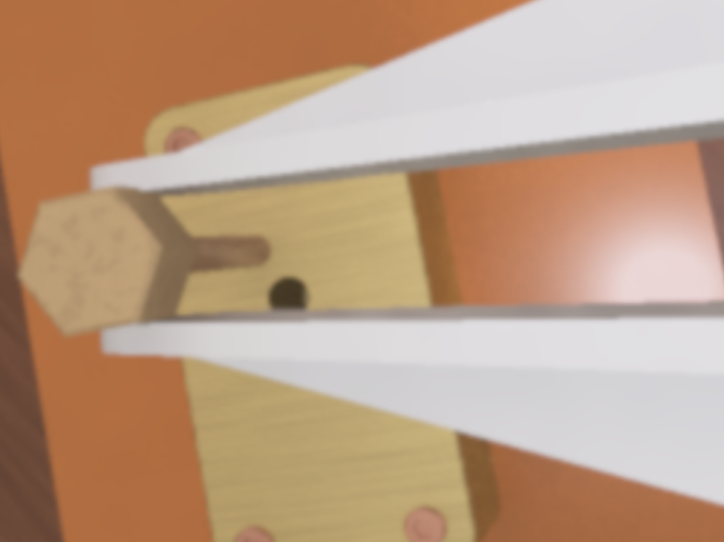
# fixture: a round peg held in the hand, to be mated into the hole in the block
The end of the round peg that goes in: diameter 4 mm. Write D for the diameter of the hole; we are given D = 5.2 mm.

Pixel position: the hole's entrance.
(288, 297)

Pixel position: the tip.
(255, 250)

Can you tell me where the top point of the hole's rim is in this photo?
(288, 276)

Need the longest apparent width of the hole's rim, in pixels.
42 px

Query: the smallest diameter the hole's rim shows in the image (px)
42 px

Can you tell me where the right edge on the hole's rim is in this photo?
(309, 297)

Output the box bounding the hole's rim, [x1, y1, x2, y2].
[268, 276, 309, 318]

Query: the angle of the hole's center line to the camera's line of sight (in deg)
13.1°

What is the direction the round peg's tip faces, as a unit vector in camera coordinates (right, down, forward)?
[0.46, -0.03, 0.89]

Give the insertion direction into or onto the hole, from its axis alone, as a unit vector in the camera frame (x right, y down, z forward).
[0.42, 0.01, 0.91]

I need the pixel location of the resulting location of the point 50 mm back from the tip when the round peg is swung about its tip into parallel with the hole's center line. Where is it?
(121, 237)

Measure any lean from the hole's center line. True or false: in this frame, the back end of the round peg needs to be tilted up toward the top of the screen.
True

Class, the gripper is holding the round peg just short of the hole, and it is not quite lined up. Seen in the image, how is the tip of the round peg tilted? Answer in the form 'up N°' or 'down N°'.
up 2.5°

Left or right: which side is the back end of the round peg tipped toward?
Left

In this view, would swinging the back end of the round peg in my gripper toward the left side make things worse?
Yes

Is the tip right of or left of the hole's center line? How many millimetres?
Left, 4.0 mm

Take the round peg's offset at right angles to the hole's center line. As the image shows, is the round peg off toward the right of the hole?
No

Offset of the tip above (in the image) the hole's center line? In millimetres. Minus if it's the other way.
+5.8

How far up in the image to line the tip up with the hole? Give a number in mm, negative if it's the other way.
-5.8

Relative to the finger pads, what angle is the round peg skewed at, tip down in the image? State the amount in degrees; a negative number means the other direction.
0.0
